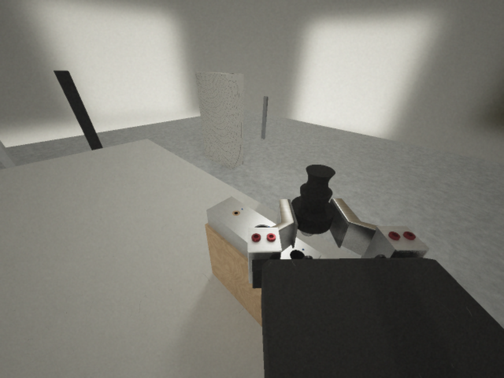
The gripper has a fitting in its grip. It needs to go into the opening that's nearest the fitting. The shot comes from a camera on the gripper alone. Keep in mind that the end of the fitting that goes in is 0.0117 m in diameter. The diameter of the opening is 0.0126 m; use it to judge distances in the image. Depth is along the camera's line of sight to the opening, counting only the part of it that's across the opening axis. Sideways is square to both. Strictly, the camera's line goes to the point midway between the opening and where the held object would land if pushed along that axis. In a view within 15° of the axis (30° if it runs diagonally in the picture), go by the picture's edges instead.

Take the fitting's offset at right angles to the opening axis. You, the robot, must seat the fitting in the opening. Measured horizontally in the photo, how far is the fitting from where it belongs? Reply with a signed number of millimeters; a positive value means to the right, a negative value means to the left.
+1.9 mm
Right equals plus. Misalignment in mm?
1.9 mm
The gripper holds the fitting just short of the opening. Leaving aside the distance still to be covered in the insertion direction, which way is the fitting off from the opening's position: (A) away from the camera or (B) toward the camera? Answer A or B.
A
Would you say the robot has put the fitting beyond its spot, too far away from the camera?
Yes
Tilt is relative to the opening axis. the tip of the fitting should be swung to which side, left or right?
left
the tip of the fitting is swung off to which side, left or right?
right
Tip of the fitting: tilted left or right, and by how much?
Right by 3°
